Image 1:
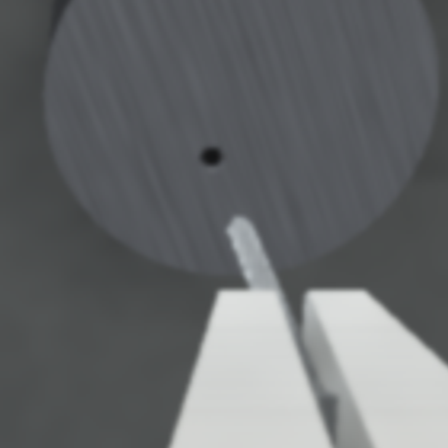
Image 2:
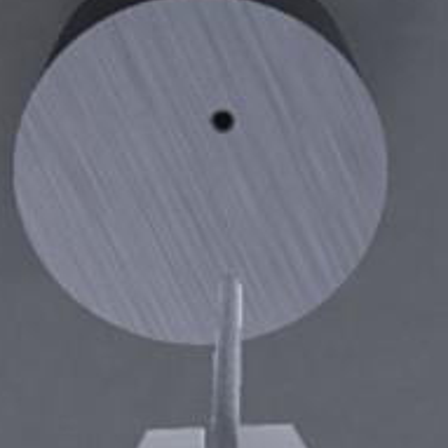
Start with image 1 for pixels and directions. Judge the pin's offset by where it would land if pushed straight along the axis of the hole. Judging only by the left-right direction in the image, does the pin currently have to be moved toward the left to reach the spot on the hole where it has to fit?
Yes

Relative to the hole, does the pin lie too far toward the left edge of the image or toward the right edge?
It lies too far toward the right edge.

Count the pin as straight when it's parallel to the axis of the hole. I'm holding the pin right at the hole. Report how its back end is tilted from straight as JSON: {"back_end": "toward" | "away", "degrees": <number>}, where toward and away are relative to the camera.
{"back_end": "toward", "degrees": 4}

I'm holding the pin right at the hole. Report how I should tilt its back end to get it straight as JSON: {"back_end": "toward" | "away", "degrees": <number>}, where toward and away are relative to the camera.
{"back_end": "away", "degrees": 4}

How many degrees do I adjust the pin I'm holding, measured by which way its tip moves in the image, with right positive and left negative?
4°

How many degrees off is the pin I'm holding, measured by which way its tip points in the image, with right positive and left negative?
-4°

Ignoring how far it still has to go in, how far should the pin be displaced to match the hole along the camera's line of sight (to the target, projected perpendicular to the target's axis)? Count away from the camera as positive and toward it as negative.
+7.5 mm

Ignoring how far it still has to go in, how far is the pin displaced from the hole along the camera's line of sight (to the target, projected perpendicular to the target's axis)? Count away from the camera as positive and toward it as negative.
-7.5 mm
